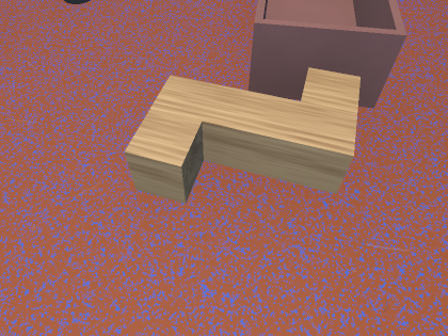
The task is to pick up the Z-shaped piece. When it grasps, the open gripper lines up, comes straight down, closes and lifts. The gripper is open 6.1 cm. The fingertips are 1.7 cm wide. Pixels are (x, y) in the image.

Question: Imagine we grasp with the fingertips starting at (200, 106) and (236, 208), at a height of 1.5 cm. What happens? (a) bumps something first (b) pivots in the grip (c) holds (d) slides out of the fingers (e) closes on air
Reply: a
